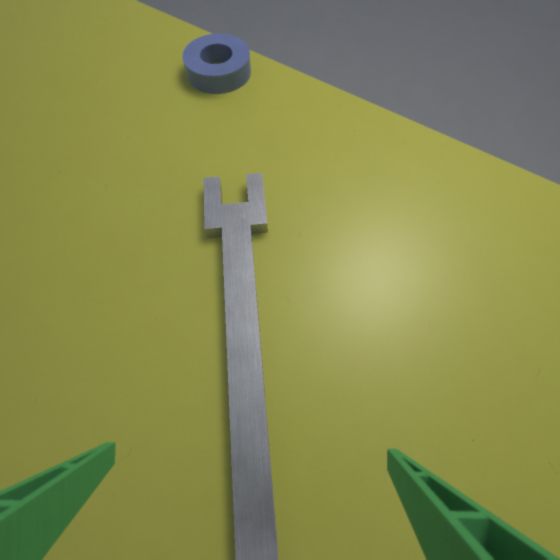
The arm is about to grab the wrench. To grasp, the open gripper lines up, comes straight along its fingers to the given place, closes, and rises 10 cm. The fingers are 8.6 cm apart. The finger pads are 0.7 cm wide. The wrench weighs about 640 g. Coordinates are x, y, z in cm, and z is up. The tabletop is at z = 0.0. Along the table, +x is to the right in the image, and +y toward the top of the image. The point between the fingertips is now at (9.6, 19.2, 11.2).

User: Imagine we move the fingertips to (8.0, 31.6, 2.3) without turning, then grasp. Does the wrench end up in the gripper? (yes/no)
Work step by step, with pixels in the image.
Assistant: Open fingertips: (182, 253) and (306, 254)
Their height above the table: 2.3 cm
Way in: clear.
Between the pads: nothing. They close 1.0 cm short of it.
Answer: no

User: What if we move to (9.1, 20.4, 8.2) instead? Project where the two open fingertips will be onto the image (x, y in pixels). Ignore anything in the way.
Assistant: (140, 419) and (350, 423)

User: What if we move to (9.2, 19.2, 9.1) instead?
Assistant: (130, 452) and (361, 457)

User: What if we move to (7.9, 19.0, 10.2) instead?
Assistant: (77, 459) and (329, 465)

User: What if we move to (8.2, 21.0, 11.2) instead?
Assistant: (84, 393) and (338, 398)

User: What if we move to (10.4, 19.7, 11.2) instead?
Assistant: (143, 434) and (410, 440)

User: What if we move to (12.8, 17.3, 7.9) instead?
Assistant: (227, 508) and (455, 513)

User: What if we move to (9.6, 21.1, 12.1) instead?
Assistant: (116, 385) and (386, 391)
